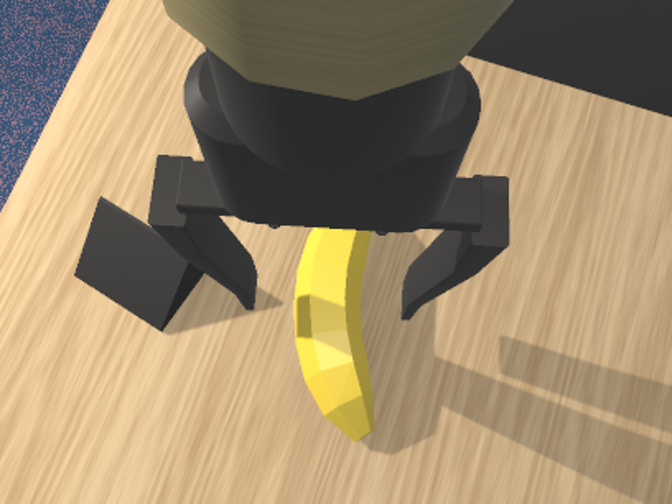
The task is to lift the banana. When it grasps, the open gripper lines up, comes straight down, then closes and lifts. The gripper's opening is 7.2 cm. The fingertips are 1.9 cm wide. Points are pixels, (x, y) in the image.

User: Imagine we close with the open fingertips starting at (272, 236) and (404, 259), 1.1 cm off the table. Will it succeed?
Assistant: Yes.
